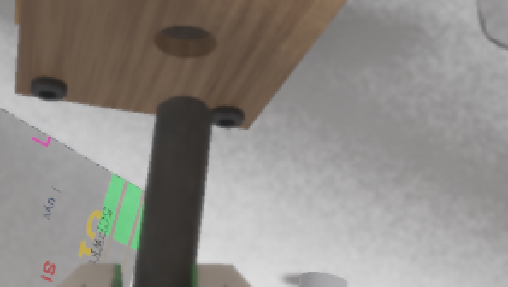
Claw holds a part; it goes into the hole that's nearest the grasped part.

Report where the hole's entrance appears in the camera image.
(185, 42)

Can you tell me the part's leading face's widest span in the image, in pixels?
38 px

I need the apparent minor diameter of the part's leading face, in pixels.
16 px

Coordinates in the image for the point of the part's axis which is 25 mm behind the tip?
(164, 276)

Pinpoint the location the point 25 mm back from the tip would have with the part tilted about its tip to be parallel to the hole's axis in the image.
(174, 276)

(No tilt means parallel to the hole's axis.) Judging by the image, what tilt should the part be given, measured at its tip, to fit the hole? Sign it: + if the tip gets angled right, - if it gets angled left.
-3°

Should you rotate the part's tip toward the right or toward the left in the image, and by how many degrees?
Toward the left, 3°

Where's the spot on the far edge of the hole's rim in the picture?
(184, 58)

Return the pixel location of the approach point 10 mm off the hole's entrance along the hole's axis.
(181, 104)

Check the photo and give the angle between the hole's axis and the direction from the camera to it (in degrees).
59 deg

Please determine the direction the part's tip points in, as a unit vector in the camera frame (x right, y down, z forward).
[0.10, -0.94, 0.32]

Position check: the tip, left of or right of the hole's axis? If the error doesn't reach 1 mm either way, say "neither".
neither

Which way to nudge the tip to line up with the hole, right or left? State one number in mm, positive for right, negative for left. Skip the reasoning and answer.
-0.7

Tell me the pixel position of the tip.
(186, 103)
